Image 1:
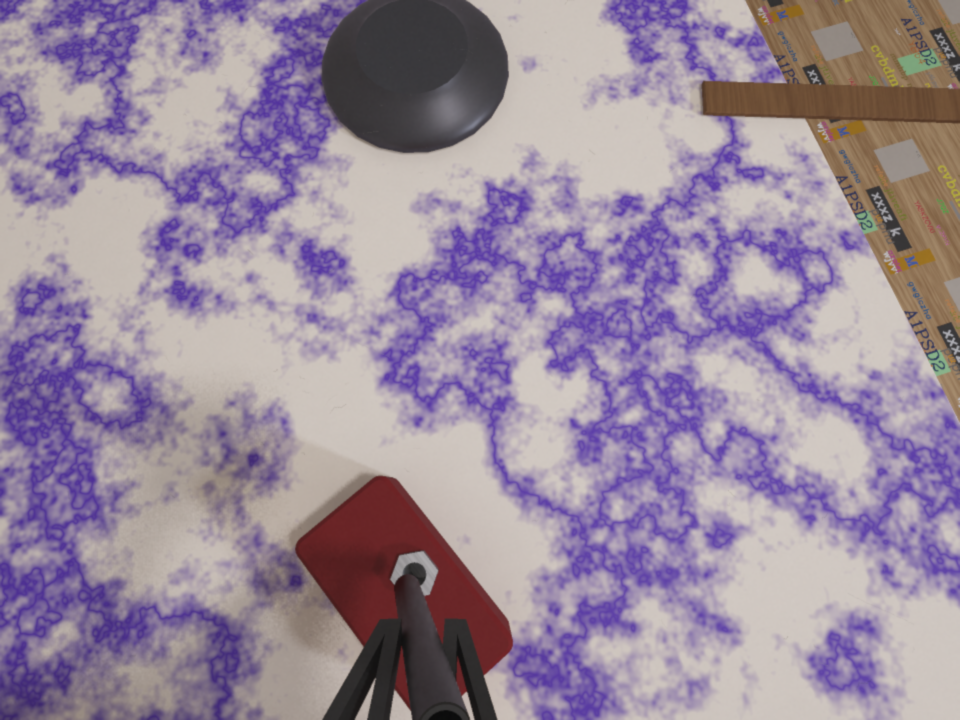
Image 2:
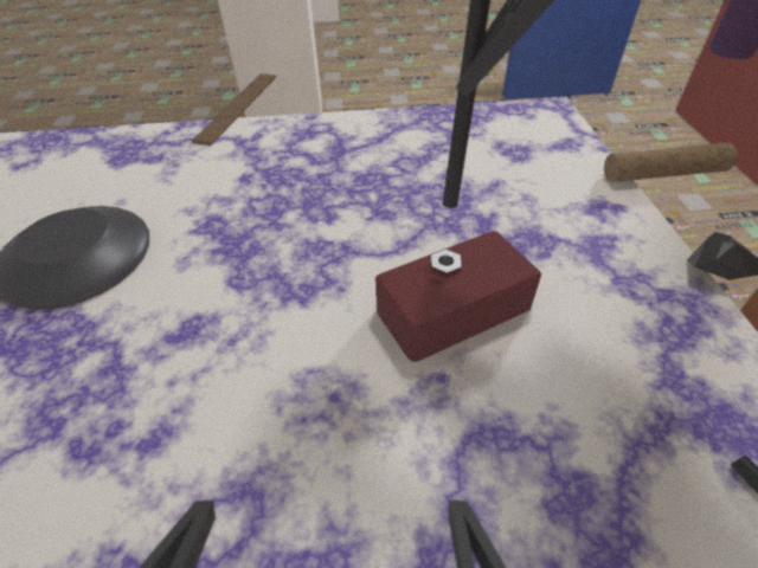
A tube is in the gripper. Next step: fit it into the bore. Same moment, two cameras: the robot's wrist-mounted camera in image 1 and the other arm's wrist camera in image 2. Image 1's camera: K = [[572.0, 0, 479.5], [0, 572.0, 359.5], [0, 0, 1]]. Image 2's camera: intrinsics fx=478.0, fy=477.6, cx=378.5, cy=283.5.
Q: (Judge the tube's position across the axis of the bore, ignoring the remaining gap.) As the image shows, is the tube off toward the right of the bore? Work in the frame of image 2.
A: No

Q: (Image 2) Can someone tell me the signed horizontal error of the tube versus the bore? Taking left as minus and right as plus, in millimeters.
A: -1.0 mm

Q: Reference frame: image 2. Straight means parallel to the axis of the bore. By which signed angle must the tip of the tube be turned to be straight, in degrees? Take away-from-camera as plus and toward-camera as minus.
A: +10°

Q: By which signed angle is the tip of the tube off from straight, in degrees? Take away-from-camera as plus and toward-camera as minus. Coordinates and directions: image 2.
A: -10°

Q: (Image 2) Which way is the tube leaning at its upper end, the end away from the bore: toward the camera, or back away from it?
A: Back away from it

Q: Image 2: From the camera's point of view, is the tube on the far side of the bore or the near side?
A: The far side

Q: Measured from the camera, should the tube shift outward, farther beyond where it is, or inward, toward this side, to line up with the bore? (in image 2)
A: Inward

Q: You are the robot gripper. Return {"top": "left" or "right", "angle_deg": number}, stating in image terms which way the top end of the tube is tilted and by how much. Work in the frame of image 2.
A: {"top": "right", "angle_deg": 2}

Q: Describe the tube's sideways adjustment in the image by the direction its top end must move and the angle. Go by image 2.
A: Left, 2°
